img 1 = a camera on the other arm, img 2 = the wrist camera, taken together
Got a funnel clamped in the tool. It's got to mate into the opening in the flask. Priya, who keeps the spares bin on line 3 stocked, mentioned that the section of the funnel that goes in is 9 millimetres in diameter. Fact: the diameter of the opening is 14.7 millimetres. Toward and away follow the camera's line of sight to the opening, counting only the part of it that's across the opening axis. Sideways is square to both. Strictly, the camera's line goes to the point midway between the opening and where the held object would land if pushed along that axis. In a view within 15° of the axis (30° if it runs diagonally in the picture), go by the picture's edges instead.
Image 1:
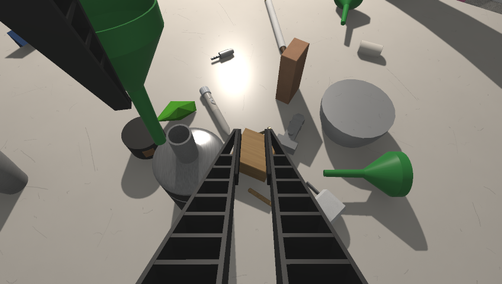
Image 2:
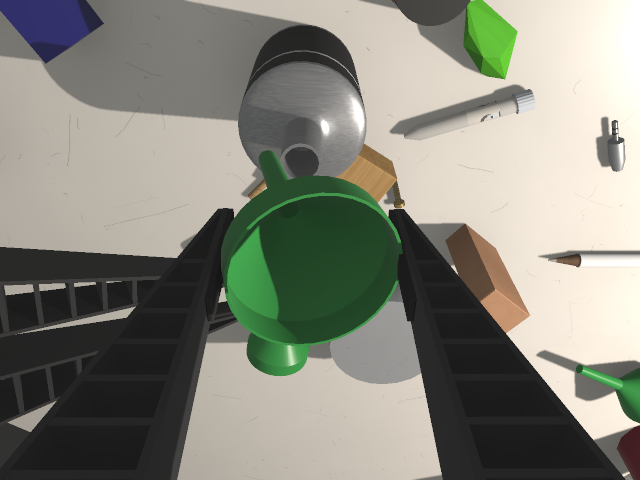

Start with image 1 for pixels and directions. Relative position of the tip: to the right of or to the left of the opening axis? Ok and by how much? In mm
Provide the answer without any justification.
left, 12.3 mm

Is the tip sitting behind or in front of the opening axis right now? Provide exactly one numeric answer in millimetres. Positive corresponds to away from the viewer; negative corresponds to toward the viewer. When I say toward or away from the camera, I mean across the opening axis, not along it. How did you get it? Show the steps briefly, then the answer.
Image 1: tip at (160, 141), opening at (178, 134)
Image 2: tip at (267, 159), opening at (301, 163)
Let g be the gap along the axis, d the offset away from image 1's camera, and s the offset to the right in image 1
s ≈ -12.3 mm
In image 1 it looks 0.4 mm out along the axis: 0.56 g + 0.83 d + 0.05 s = 0.4
In image 2 it looks -1.0 mm out along the axis: 0.42 g - 0.37 d + 0.83 s = -1.0
Solving: g = 14.4 mm, d = -8.5 mm
=> -8.5

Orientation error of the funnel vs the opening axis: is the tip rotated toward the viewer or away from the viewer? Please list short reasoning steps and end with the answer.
If it were straight, the funnel would be seen about 35° from end-on
It's seen about 47° from end-on
Its back end leans 47 - 35 = 12° away from the viewer, so its tip points toward the viewer
=> toward
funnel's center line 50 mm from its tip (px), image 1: (127, 71)
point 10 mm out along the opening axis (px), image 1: (175, 126)
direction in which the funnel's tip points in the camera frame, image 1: [0.05, 0.66, 0.75]
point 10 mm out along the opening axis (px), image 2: (300, 174)
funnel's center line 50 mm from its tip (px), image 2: (293, 221)
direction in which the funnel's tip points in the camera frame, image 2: [-0.24, -0.50, 0.83]
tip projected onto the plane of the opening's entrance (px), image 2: (270, 144)
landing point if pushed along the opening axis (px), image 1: (166, 151)
